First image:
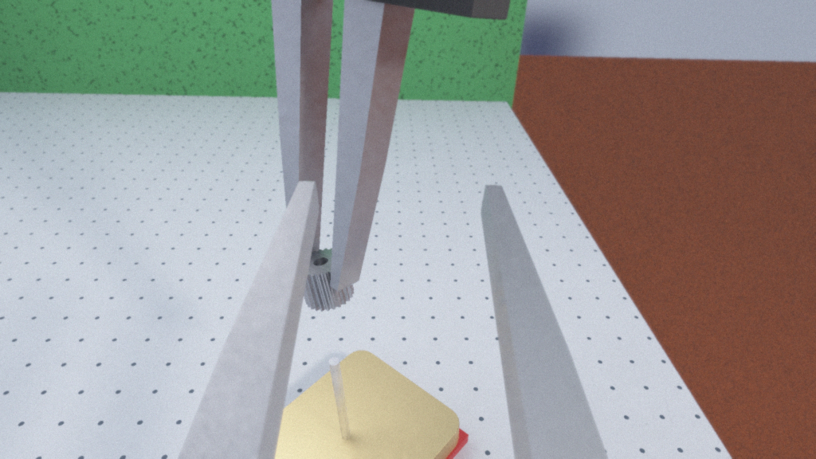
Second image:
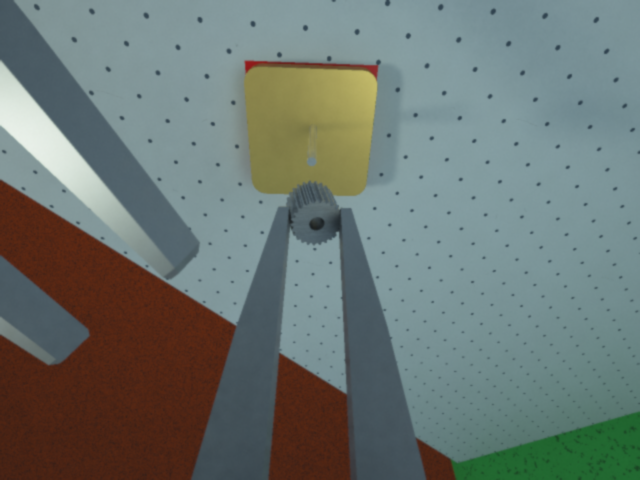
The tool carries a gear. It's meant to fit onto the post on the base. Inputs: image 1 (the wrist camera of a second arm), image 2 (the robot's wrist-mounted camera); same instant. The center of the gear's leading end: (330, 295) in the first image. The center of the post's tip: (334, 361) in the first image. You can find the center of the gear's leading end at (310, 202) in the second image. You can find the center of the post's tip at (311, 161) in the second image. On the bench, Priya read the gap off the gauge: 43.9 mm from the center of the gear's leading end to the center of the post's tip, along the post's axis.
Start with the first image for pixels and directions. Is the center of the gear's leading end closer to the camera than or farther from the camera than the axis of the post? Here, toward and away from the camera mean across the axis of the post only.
farther
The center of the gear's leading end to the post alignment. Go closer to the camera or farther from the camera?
closer
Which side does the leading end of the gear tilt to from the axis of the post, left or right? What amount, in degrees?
5 degrees right
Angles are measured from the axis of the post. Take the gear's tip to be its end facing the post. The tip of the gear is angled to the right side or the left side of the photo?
It is angled to the right side.
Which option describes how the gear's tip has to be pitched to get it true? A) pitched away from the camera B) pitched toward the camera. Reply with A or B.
A
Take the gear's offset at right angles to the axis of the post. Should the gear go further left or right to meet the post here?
left
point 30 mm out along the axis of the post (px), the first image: (327, 320)
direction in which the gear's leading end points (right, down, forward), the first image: [0.15, 0.87, 0.47]
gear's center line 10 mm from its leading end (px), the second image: (313, 213)
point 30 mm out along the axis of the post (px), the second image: (310, 183)
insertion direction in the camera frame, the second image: [0.00, -0.56, 0.83]
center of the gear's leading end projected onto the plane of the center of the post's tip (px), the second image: (311, 167)
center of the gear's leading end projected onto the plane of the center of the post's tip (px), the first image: (339, 356)
